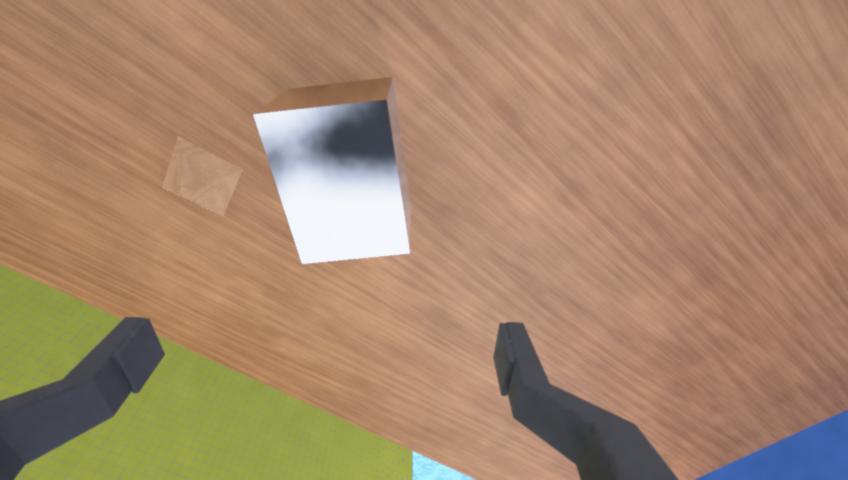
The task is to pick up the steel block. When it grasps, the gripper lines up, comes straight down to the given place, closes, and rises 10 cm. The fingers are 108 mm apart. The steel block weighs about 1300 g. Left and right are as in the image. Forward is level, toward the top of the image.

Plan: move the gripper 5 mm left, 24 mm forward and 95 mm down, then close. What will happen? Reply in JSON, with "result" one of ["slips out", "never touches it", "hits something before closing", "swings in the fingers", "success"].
{"result": "success"}

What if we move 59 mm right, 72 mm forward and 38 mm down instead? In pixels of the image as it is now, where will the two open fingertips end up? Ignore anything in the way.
(340, 71) and (684, 83)

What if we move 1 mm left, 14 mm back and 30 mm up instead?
(112, 455) and (505, 456)
